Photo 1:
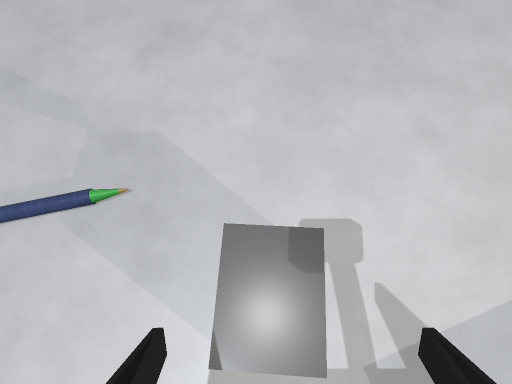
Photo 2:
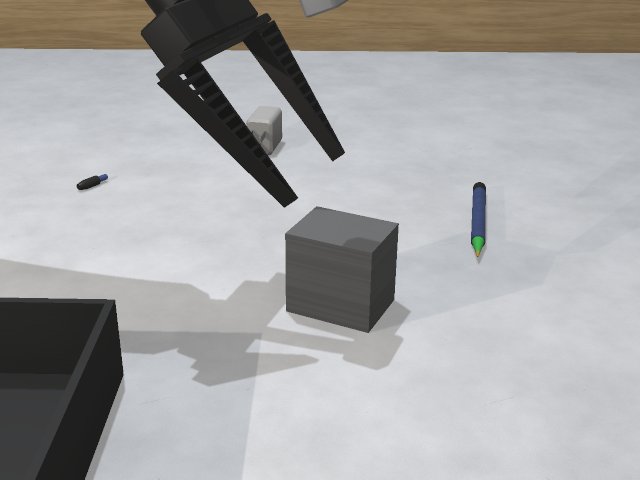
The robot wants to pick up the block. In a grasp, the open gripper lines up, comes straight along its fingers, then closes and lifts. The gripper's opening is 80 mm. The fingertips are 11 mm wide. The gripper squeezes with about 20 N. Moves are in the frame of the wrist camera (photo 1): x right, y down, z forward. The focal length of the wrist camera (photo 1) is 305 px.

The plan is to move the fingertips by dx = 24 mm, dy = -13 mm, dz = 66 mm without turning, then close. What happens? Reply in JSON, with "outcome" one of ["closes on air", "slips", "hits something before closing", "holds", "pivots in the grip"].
{"outcome": "hits something before closing"}

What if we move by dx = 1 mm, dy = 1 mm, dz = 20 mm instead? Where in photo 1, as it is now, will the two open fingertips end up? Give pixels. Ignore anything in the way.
[182, 318] and [393, 317]

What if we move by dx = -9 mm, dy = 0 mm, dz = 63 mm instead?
[182, 282] and [336, 281]
